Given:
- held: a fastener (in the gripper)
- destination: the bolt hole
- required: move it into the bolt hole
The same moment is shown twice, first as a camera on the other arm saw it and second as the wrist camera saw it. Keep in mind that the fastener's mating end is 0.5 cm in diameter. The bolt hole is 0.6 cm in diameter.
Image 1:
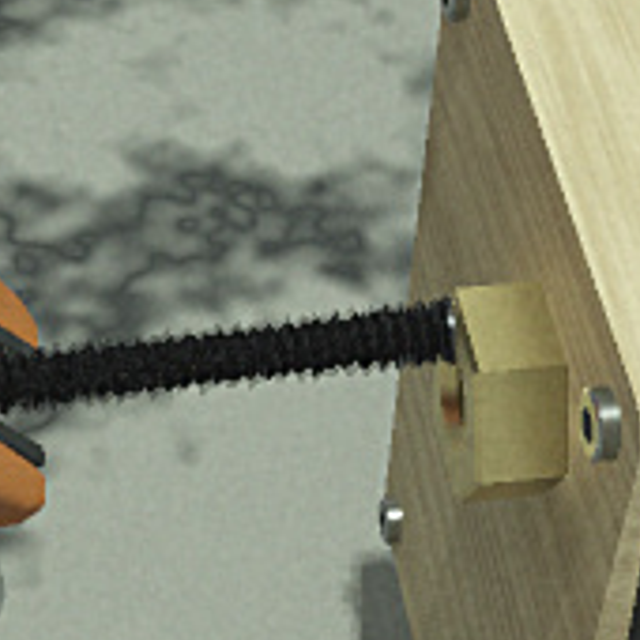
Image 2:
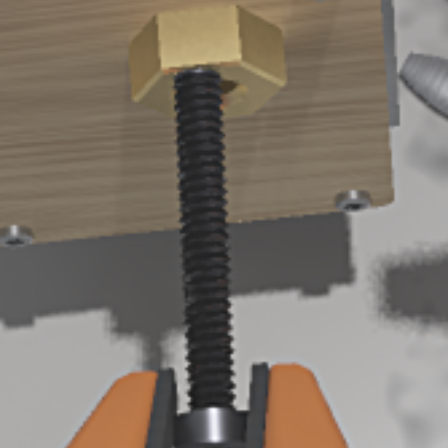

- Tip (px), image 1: (452, 330)
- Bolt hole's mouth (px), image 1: (452, 398)
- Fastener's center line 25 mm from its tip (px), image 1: (92, 372)
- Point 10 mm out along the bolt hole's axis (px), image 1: (312, 411)
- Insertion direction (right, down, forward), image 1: [1.00, -0.09, 0.01]
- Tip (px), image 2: (197, 74)
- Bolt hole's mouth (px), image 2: (209, 94)
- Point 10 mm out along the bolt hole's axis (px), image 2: (217, 186)
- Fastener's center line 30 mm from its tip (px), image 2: (210, 372)
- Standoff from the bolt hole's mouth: 0 mm
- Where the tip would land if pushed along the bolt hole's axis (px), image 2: (197, 70)
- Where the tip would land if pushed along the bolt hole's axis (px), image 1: (459, 329)

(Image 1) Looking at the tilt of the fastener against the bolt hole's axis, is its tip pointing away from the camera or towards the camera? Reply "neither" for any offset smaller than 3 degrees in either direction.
Towards

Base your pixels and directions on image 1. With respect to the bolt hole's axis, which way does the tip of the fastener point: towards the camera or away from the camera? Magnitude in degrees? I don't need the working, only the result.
Towards, 5 degrees

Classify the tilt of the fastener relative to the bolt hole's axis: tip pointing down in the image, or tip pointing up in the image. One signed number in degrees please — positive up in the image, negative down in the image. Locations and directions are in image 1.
1

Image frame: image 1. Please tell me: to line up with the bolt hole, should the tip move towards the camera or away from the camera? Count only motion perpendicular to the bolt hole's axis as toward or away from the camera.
Away
